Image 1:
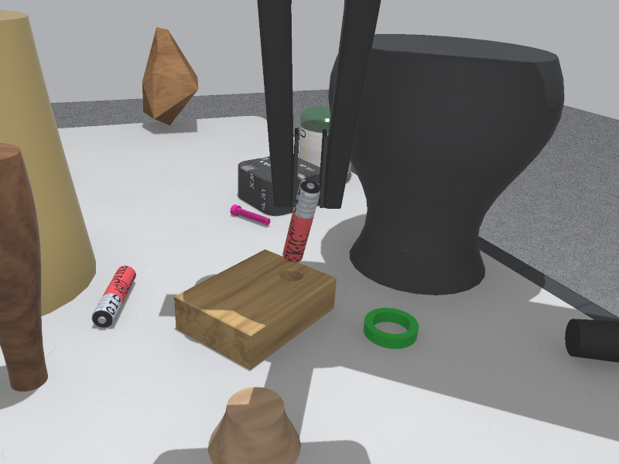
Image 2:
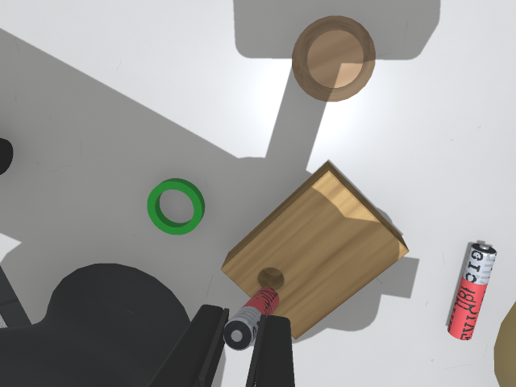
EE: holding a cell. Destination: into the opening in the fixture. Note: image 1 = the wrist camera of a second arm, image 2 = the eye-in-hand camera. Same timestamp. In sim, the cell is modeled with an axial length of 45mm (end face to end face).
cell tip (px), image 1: (292, 255)
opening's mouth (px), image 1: (291, 274)
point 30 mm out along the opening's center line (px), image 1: (294, 221)
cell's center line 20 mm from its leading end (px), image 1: (300, 226)
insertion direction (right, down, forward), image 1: [-0.05, 0.90, 0.42]
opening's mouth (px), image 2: (270, 280)
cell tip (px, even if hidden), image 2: (267, 299)
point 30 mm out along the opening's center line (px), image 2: (262, 319)
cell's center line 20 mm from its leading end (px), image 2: (255, 313)
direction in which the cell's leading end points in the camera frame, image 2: [0.25, -0.02, 0.97]
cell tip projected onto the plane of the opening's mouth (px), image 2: (269, 288)
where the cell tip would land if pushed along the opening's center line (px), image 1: (291, 270)

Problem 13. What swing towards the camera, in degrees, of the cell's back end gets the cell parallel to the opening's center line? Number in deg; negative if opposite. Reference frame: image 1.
-14

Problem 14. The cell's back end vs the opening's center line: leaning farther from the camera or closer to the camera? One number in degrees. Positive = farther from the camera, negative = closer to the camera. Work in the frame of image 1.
-14

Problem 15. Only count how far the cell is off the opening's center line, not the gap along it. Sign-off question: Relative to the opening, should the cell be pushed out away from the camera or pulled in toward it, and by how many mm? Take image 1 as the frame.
In toward the camera, 4 mm

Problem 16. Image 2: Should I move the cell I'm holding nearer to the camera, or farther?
I should move it nearer.

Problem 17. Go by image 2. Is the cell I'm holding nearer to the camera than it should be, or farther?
It's farther than it should be.

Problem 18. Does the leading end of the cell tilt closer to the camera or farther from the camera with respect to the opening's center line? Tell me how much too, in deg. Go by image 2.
14° farther

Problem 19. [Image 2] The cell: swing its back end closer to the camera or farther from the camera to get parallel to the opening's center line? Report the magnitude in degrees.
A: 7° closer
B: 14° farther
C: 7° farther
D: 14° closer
B
